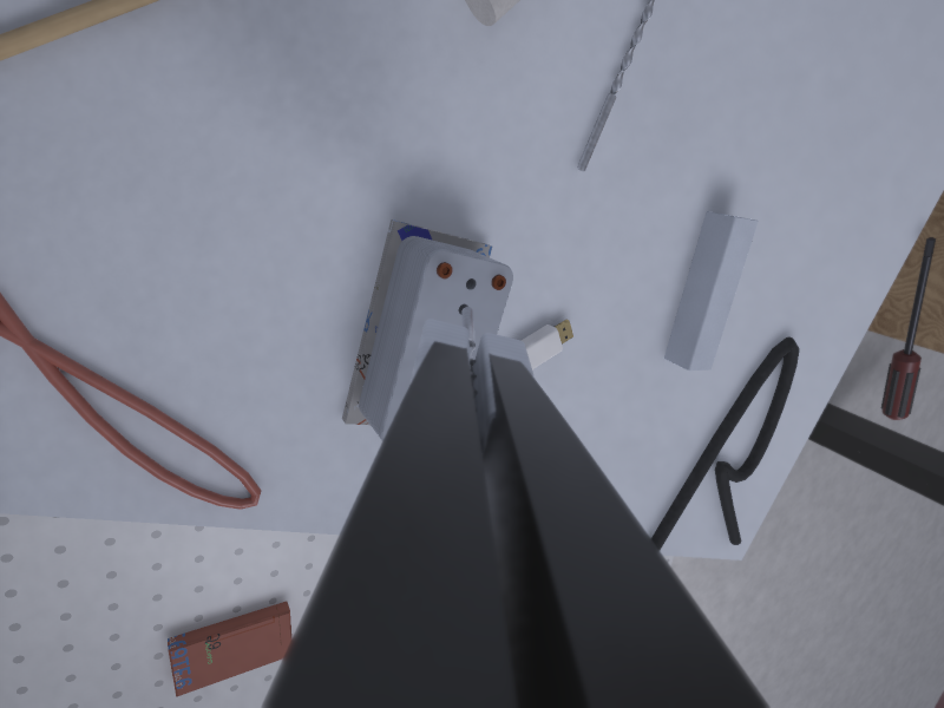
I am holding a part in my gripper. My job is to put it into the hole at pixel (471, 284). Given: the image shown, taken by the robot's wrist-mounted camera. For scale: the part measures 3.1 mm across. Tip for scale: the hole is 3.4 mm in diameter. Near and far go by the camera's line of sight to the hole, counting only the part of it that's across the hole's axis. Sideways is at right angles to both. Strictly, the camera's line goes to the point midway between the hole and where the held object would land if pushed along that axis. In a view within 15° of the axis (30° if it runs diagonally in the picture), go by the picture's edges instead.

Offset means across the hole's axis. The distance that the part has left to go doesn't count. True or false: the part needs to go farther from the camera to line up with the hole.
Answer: True
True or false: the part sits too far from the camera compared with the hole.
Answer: False
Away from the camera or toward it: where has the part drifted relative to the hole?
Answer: Toward it
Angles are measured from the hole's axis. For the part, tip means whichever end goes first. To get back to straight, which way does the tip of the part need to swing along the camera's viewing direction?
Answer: Toward the camera
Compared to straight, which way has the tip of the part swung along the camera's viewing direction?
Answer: Away from the camera
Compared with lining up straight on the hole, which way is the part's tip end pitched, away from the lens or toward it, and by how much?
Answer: Away from the lens, 24.9°
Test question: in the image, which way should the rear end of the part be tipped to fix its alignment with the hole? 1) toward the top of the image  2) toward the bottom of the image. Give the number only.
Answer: 1
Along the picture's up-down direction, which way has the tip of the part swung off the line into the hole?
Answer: Upward
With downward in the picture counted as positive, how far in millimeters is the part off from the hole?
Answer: +7.1 mm
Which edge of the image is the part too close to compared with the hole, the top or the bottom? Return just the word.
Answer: bottom
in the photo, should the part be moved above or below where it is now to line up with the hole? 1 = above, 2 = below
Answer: 1
